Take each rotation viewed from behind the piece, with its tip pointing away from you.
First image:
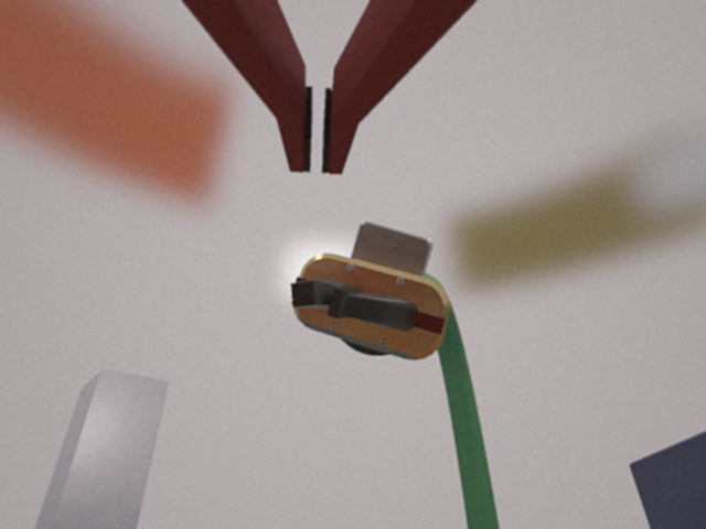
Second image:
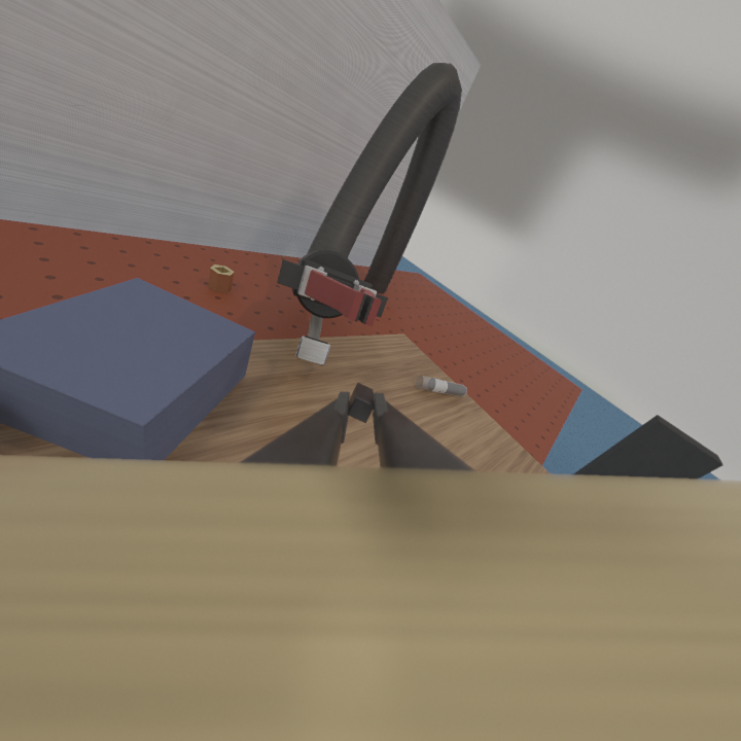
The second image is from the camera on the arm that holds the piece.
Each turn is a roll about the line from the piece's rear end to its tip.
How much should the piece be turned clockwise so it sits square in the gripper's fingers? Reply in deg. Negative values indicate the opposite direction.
-23

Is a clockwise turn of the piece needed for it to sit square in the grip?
no

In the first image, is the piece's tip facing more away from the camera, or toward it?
toward
